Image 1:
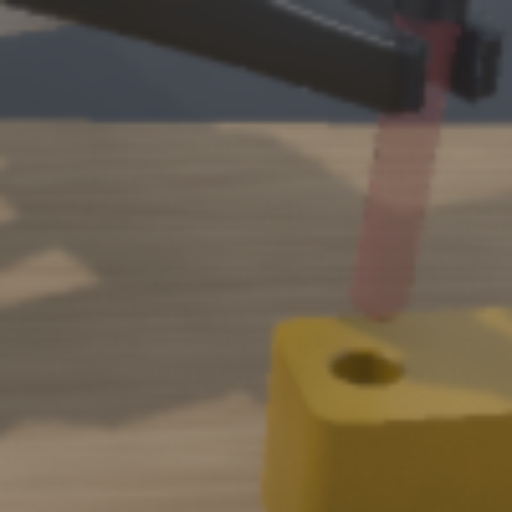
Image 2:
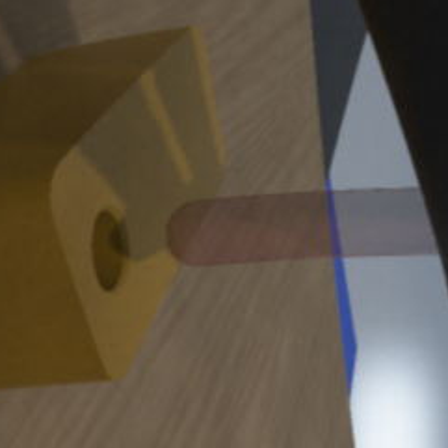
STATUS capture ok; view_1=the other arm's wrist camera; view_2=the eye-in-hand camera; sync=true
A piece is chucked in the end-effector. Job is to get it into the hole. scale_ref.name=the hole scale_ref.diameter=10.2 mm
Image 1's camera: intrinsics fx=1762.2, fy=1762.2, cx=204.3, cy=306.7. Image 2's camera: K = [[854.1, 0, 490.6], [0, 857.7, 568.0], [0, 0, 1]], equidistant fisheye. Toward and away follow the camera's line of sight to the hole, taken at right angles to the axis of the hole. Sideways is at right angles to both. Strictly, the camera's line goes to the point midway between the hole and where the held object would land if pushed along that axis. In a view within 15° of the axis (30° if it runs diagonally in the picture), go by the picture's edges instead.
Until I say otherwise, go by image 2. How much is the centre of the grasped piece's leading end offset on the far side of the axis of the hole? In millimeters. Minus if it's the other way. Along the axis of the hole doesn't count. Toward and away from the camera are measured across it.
0.5
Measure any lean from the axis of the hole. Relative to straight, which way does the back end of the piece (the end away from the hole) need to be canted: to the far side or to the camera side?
Camera side
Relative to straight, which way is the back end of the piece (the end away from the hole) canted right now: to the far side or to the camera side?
Far side
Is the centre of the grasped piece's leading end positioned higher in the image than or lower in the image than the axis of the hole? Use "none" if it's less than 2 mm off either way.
none
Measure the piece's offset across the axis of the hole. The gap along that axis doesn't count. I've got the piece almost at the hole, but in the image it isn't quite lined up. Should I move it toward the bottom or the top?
bottom
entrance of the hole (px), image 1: (366, 366)
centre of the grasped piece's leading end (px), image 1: (376, 317)
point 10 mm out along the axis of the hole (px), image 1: (373, 304)
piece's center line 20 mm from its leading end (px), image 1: (398, 189)
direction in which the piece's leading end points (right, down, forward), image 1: [-0.10, 0.87, 0.48]
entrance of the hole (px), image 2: (111, 250)
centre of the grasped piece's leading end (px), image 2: (167, 236)
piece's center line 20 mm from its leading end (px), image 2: (330, 224)
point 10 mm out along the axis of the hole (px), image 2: (186, 242)
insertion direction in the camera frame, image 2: [-1.00, 0.00, 0.00]
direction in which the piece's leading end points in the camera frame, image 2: [-1.00, 0.02, -0.05]
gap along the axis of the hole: 7.5 mm
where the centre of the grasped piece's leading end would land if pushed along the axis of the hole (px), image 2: (112, 242)
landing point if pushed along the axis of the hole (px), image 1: (370, 364)
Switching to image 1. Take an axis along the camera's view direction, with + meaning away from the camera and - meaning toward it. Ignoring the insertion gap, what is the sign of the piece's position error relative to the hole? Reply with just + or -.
+
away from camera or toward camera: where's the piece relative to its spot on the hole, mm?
away from camera, 0.9 mm
